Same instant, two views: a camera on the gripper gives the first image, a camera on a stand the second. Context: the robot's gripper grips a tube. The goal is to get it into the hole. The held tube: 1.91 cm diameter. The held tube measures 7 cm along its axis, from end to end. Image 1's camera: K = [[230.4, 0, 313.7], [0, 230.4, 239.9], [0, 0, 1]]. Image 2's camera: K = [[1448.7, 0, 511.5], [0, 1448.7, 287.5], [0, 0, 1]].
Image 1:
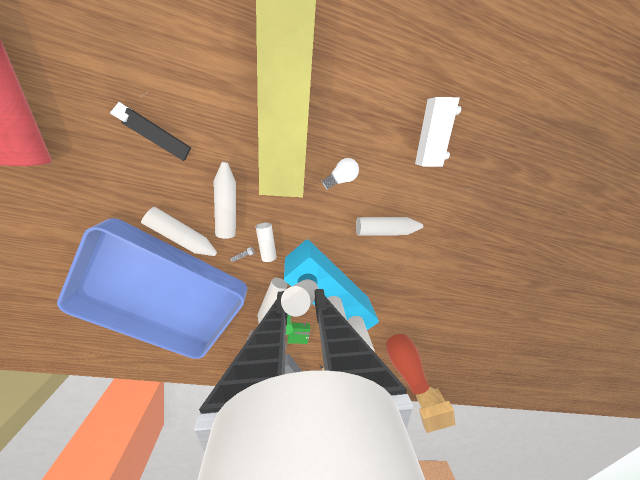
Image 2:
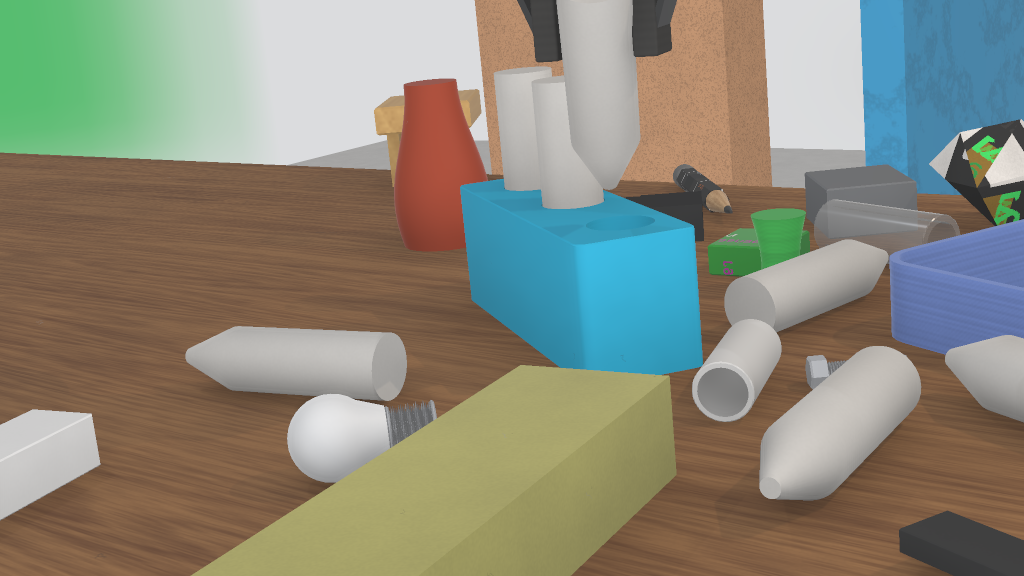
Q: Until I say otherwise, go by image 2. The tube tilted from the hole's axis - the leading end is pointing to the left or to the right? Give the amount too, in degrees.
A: 0 degrees
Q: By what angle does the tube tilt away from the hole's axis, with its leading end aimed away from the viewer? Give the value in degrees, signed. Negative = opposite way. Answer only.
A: 33
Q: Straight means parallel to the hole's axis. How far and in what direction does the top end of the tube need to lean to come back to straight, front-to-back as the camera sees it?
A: 33° away from the camera
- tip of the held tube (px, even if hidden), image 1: (310, 288)
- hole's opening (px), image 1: (307, 281)
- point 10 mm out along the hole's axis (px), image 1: (308, 288)
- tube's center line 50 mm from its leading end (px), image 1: (301, 296)
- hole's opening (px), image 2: (620, 222)
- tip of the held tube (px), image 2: (609, 183)
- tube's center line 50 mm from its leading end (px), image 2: (597, 43)
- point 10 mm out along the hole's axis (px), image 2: (617, 188)
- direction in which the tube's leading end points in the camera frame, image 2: [0.11, 0.68, 0.73]
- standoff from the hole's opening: 12 mm
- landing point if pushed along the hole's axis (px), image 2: (612, 223)
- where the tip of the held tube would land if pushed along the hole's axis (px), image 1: (309, 280)
